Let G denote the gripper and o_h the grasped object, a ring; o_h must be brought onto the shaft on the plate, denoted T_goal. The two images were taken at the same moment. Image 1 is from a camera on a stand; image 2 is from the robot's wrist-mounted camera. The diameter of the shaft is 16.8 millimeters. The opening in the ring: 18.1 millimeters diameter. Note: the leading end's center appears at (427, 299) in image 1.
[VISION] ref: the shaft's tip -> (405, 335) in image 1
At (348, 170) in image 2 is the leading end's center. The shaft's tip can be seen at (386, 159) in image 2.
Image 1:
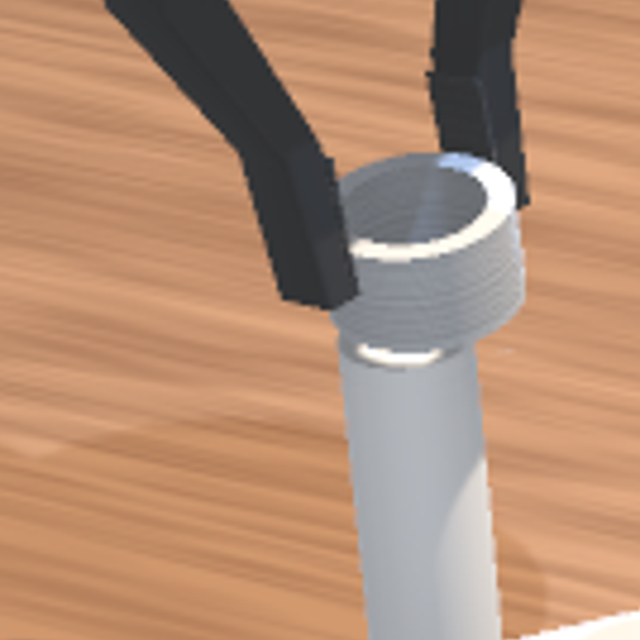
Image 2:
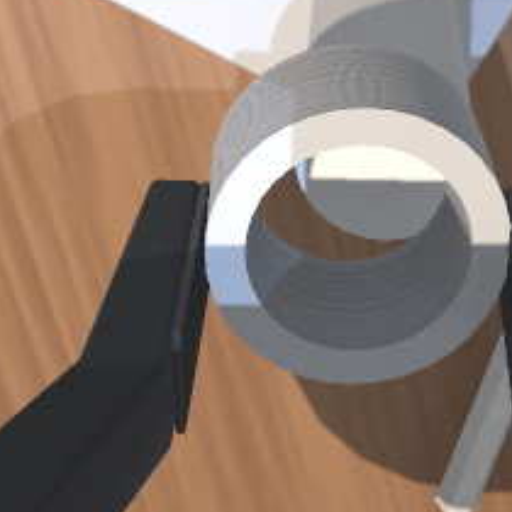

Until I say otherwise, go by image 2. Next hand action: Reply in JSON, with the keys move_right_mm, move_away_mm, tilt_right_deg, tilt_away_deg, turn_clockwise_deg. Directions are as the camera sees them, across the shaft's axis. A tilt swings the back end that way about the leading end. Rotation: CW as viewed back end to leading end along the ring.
{"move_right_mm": 3.4, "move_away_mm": 0.9, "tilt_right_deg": -5, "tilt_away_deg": 2, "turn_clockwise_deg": 0}

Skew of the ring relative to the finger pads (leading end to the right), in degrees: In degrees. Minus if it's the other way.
-4
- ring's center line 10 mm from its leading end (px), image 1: (417, 230)
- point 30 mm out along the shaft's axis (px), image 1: (383, 115)
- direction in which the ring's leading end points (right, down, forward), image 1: [0.10, 0.84, 0.53]
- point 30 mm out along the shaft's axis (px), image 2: (390, 364)
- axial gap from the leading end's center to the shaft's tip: 3.8 mm
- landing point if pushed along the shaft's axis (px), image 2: (349, 149)
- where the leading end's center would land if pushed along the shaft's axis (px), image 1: (430, 326)

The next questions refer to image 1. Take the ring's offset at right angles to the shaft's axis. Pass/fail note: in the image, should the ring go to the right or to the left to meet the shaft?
To the left

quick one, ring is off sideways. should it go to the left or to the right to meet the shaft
to the left
